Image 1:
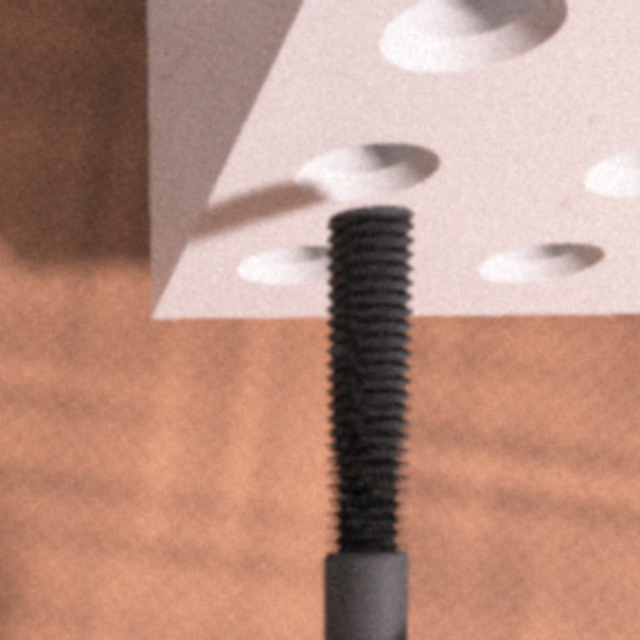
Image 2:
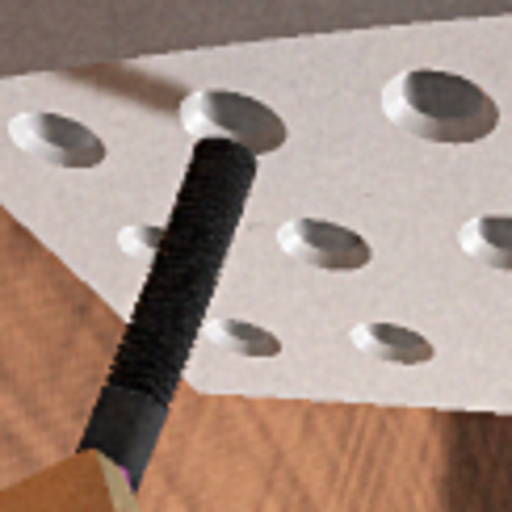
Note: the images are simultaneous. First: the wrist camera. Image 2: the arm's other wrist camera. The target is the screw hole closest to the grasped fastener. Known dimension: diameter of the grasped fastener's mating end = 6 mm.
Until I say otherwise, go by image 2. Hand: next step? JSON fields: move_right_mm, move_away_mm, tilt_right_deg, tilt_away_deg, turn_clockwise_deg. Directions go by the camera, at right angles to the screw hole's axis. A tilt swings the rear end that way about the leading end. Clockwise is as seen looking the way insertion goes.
{"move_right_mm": -0.2, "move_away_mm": -0.1, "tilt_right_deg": 6, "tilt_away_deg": -4, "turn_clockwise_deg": 0}
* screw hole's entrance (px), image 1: [366, 172]
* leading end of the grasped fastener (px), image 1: [370, 215]
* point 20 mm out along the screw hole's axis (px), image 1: [371, 456]
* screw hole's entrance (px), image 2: [233, 123]
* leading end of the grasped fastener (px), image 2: [227, 153]
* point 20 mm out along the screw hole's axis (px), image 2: [182, 328]
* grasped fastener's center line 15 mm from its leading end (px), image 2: [171, 307]
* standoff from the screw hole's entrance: 3 mm
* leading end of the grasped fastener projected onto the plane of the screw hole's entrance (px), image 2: [234, 124]
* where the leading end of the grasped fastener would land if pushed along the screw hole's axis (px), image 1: [369, 171]
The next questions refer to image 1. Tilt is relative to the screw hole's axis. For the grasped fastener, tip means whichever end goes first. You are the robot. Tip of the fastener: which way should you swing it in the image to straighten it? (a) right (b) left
b
